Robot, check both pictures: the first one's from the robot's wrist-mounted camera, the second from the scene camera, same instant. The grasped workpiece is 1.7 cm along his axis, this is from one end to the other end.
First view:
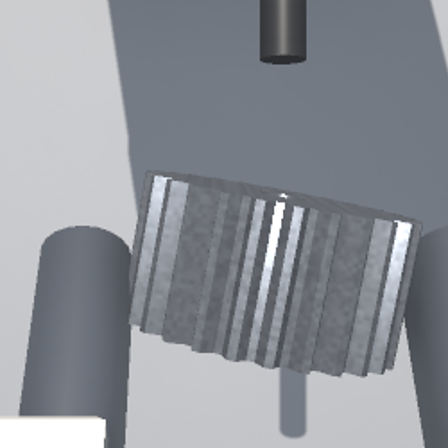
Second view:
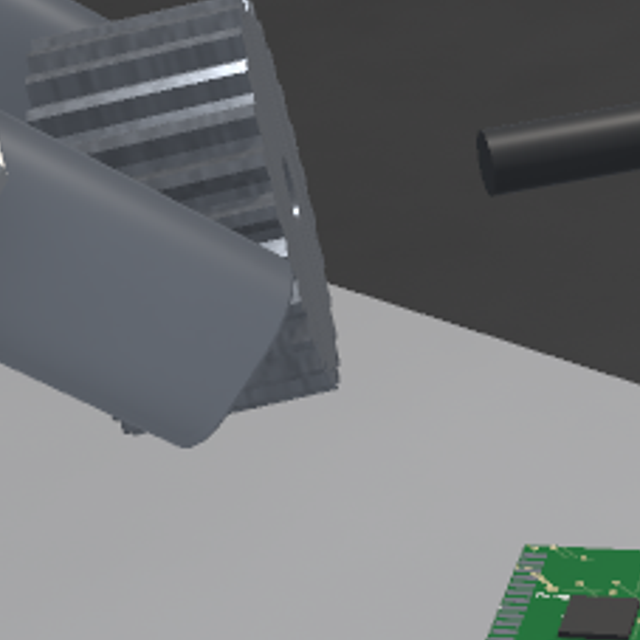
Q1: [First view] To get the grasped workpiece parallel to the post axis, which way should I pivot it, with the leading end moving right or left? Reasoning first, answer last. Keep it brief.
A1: Leading end at x=283, y=195
10 mm back along its center line: x=268, y=276
If it were straight, that would be at x=283, y=278
The difference has a component of 15.8 px left
At about 8.3 px/mm, that's 15.8 / 8.3 = 1.9 mm
Its back end leans asin(1.9 / 10) = 11° that way, so its leading end points right
=> Left

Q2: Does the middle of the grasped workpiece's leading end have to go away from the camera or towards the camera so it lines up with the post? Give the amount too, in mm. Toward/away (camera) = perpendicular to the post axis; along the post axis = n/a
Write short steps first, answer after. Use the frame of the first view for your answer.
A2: The first view: leading end at x=283, y=195, post at x=283, y=59
The second view: leading end at x=291, y=191, post at x=485, y=163
Let g be the gap along the axis, d the offset away from the first view's camera, and s the offset to the right in the first view
s ≈ 0.0 mm
In the first view it looks 16.2 mm out along the axis: 0.98 g + 0.2 d = 16.2
In the second view it looks -0.5 mm across the axis (down is positive): 0.95 d + 0.32 s = -0.5
Solving: g = 16.6 mm, d = -0.5 mm
=> Away, 0.5 mm

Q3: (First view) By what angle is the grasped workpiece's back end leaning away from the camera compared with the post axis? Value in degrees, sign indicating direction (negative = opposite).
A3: 7
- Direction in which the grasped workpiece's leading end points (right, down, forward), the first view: [0.18, -0.98, -0.10]
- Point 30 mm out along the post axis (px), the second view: x=132, y=225
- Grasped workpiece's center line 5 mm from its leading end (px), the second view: x=232, y=204
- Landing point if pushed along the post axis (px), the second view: x=485, y=157
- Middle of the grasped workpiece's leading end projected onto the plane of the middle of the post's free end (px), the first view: x=283, y=58
